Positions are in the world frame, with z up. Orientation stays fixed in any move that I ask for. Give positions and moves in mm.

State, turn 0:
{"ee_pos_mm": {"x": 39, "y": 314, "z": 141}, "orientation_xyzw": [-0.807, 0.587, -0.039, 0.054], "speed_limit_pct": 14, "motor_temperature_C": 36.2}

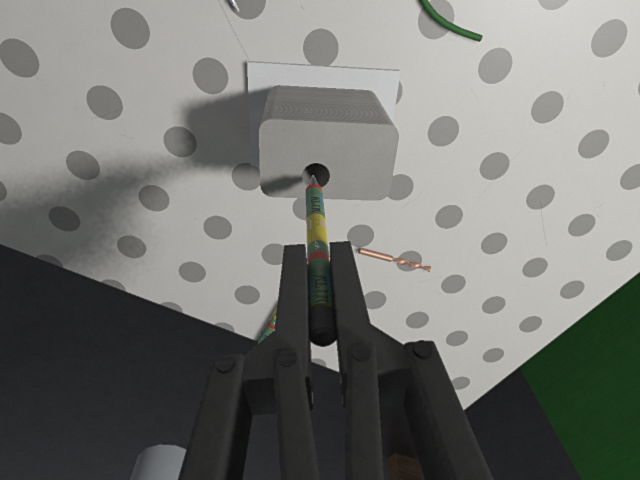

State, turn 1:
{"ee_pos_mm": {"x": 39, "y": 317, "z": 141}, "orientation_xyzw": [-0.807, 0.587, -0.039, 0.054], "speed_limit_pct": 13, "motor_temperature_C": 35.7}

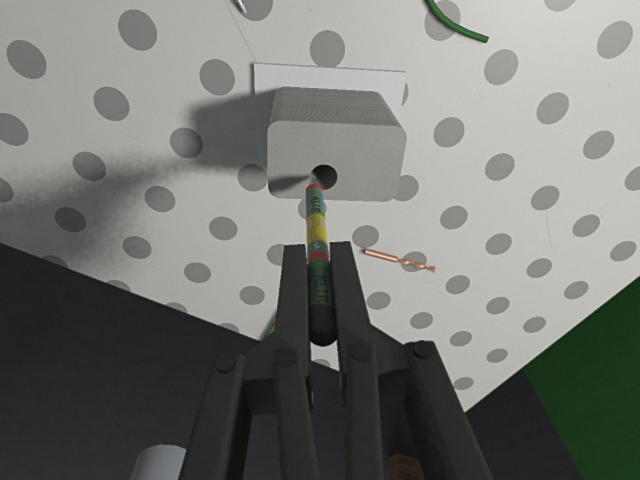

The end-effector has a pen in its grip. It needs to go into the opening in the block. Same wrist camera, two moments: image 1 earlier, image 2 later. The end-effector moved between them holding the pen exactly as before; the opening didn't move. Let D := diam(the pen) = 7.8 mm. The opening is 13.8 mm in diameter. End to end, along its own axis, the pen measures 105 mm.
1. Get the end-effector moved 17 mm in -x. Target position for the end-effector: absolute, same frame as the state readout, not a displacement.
{"x": 22, "y": 317, "z": 141}

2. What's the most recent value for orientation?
[-0.807, 0.587, -0.039, 0.054]

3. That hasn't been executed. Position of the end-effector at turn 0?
{"x": 39, "y": 314, "z": 141}
